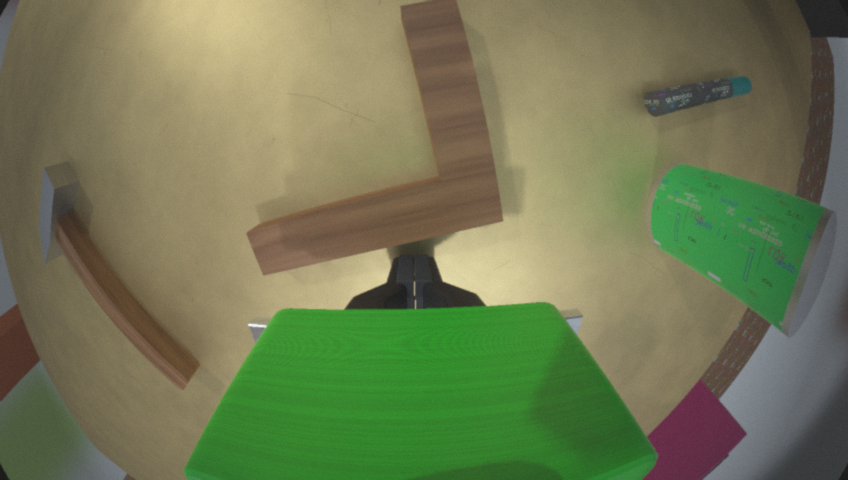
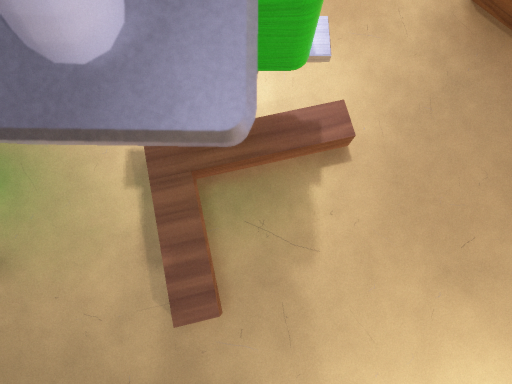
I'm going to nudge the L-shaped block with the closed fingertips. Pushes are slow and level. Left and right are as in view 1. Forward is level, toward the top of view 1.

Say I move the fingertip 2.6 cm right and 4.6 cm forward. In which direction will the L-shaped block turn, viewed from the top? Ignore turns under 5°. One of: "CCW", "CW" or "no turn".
CCW

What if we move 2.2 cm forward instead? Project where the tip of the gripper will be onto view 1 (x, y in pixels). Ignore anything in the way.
(413, 233)

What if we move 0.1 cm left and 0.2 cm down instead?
(413, 271)

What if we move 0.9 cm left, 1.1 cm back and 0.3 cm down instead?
(399, 287)
